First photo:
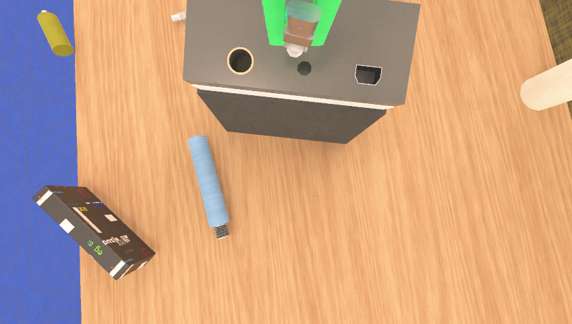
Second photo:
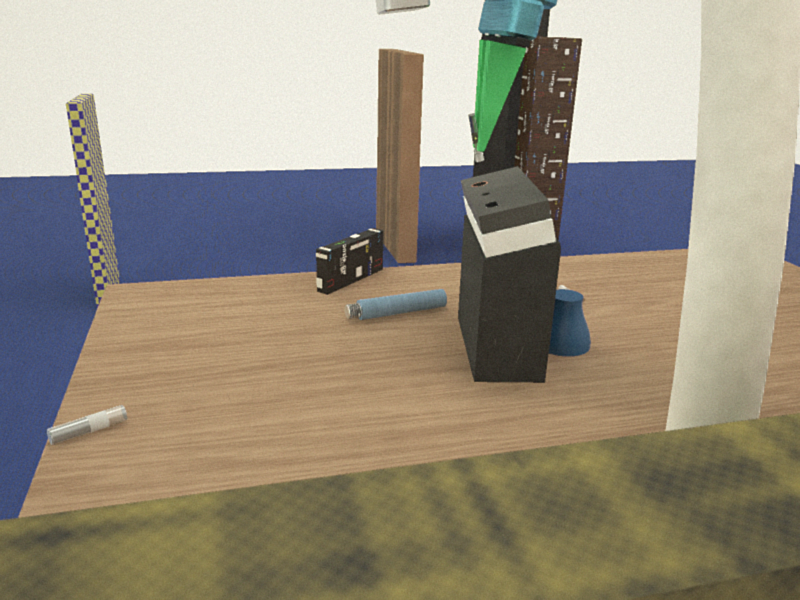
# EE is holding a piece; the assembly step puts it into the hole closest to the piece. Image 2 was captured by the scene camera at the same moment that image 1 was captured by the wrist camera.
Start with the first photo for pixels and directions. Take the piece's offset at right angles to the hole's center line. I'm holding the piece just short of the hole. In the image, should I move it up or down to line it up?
down
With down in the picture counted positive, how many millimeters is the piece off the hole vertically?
-2 mm
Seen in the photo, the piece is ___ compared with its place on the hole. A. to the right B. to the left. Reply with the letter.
B
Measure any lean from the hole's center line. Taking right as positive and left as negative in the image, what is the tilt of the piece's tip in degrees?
-2.0°
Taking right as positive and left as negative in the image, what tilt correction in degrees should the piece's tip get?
2.0°
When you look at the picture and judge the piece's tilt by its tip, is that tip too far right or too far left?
The tip is too far left.
